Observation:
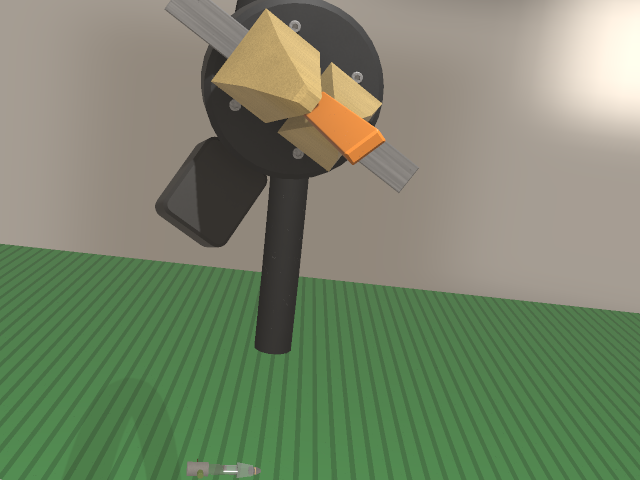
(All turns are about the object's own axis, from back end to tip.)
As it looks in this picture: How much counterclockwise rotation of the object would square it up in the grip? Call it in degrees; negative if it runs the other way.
15.8

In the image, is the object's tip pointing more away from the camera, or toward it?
toward
